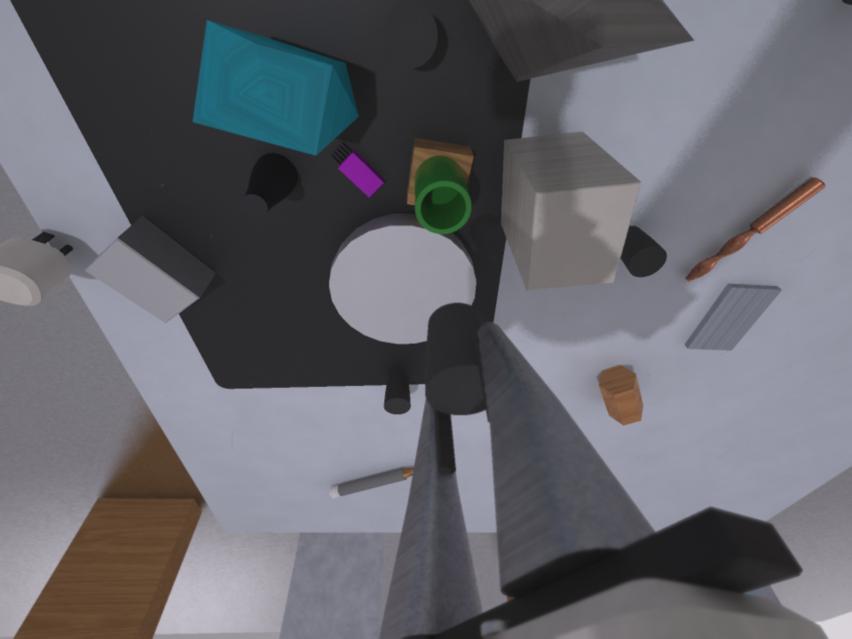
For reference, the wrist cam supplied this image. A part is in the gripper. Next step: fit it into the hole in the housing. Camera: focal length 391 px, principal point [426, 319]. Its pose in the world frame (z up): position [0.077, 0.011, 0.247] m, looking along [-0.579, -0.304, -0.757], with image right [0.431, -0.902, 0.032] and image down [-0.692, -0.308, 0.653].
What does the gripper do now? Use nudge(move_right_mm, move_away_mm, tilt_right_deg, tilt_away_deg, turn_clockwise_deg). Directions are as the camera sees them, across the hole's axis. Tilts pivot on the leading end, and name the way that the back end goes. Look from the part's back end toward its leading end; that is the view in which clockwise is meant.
nudge(1.8, -5.4, 0, 0, 0)
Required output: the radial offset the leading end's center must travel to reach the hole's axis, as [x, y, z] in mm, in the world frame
[5.5, 1.5, 0.0]
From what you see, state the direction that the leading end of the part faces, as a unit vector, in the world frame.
[0.00, 0.00, -1.00]
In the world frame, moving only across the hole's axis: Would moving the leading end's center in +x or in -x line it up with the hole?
+x
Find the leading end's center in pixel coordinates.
[455, 324]
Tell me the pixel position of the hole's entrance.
[443, 208]
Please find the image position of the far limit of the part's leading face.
[458, 343]
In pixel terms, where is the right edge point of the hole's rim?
[465, 205]
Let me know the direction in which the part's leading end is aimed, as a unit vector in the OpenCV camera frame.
[-0.03, -0.65, 0.76]
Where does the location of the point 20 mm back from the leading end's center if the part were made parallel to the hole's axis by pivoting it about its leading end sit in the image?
[460, 364]
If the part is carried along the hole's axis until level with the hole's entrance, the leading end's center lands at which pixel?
[441, 218]
